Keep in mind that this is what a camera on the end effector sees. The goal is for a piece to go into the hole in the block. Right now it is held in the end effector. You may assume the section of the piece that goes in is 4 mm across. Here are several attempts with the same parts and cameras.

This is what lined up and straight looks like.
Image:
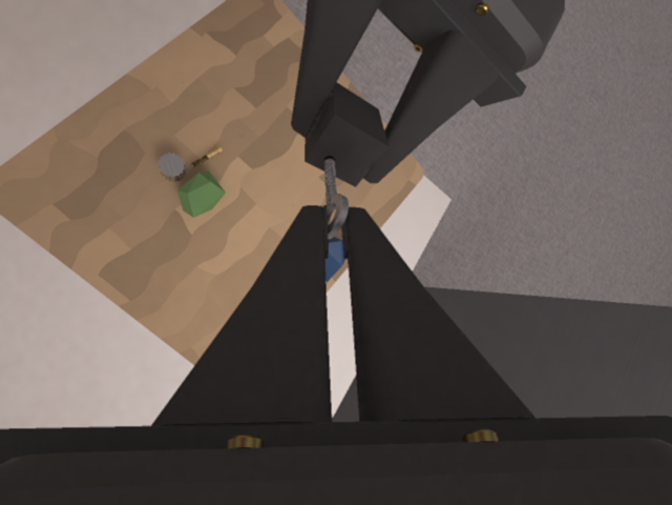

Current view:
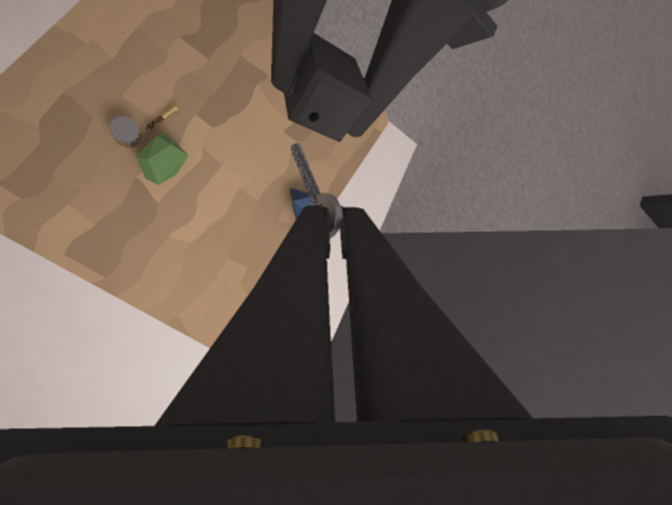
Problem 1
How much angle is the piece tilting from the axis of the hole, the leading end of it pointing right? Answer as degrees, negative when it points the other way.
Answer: -9
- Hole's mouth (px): x=313, y=117
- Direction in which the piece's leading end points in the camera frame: [-0.35, -0.86, 0.36]

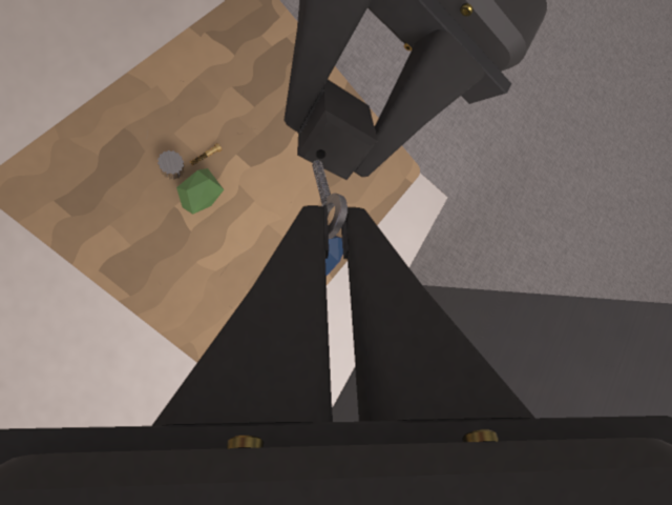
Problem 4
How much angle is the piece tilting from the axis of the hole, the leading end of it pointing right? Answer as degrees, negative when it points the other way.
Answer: -8
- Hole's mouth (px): x=320, y=154
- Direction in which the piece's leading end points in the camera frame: [-0.19, -0.72, 0.67]

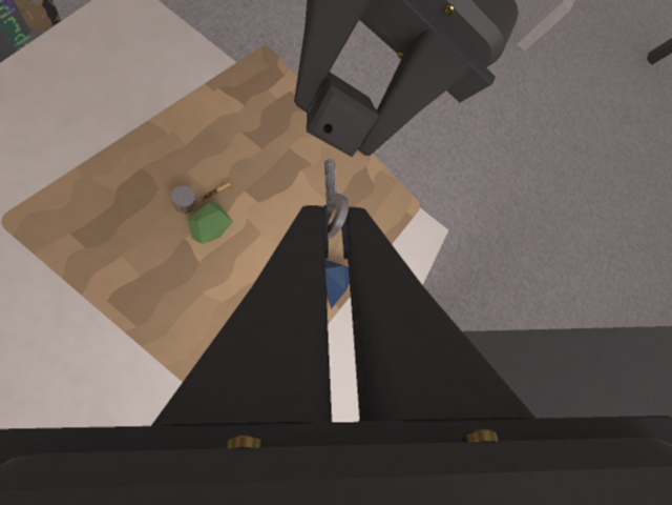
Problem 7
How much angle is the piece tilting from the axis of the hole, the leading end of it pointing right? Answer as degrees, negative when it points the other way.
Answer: 2
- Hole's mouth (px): x=327, y=128
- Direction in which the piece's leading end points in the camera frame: [-0.05, -0.74, 0.67]

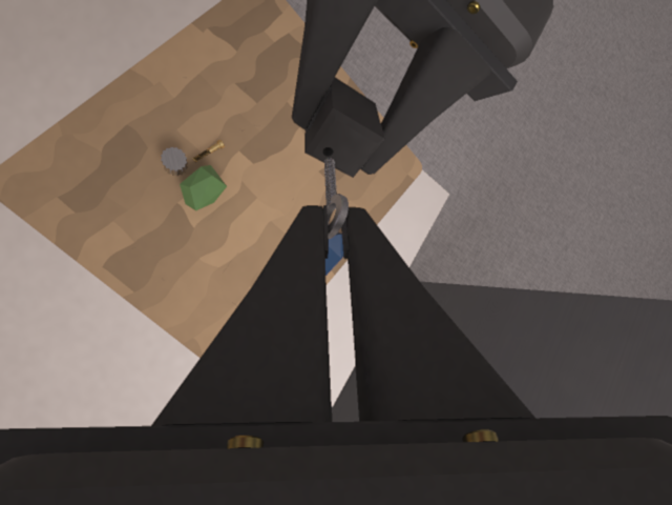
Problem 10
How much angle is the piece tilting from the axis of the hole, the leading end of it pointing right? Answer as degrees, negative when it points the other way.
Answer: 0
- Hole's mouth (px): x=328, y=151
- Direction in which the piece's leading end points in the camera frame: [-0.04, -0.75, 0.66]

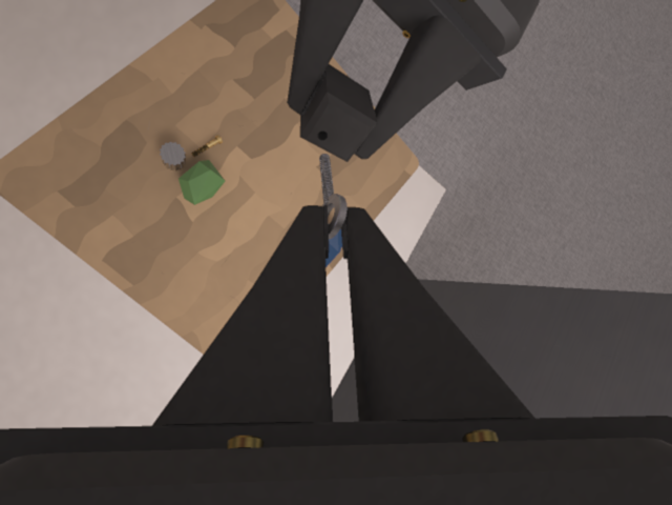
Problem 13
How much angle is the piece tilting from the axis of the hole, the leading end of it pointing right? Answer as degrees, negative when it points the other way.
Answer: -2
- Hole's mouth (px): x=322, y=135
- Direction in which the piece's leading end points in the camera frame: [-0.09, -0.80, 0.60]
